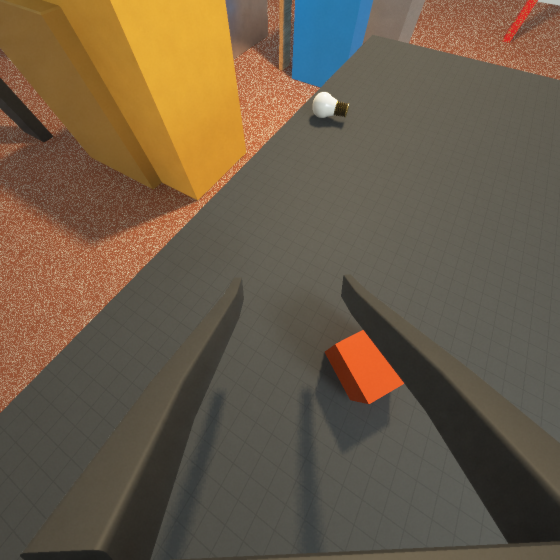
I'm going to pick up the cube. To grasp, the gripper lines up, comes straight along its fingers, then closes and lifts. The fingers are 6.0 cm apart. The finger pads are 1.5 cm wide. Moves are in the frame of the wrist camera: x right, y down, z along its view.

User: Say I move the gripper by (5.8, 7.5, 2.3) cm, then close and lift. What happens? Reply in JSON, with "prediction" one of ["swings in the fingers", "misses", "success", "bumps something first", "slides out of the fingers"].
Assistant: {"prediction": "slides out of the fingers"}

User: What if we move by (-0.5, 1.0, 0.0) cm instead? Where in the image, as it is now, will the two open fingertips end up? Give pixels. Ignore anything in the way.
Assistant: (235, 305) and (334, 302)

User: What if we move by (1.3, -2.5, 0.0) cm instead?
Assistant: (264, 247) and (363, 245)

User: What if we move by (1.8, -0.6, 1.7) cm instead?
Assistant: (273, 278) and (361, 276)

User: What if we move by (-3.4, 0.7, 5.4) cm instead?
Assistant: (213, 294) and (284, 292)
